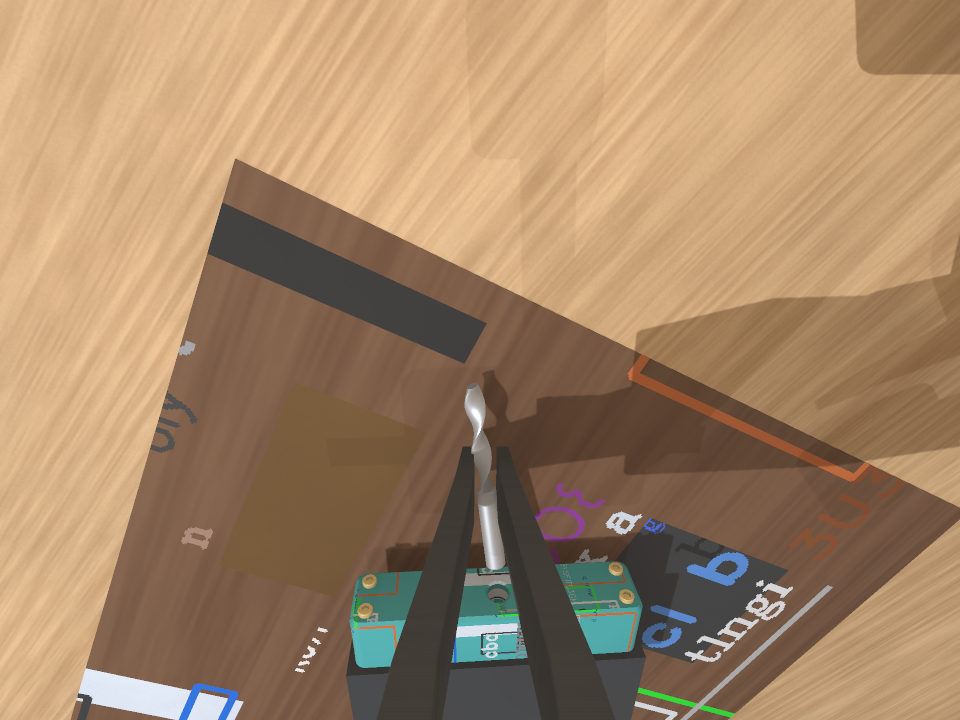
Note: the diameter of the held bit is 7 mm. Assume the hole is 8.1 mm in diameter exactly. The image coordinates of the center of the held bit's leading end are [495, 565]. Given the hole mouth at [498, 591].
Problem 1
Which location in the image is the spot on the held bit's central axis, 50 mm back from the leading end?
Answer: [479, 438]

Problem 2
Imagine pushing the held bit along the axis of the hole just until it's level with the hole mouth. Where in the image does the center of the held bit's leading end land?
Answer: [495, 588]

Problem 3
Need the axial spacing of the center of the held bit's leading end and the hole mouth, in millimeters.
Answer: 12.3 mm

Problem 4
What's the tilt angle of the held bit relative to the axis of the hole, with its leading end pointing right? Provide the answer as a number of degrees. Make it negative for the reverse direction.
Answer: +8

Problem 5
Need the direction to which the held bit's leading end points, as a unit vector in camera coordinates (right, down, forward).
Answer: [0.12, 0.96, 0.25]

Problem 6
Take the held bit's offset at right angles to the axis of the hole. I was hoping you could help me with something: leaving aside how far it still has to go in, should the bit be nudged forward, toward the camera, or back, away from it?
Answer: forward

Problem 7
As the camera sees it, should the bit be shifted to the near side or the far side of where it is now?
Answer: the near side

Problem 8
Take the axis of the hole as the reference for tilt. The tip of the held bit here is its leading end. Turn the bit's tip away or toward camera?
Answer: away

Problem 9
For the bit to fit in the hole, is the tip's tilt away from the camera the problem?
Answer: No

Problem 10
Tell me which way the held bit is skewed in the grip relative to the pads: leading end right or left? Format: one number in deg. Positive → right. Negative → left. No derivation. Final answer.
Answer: +7

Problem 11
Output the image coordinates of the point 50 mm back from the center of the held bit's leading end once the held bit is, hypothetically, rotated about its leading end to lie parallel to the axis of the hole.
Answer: [499, 452]

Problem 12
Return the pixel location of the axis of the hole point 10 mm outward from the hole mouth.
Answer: [498, 572]
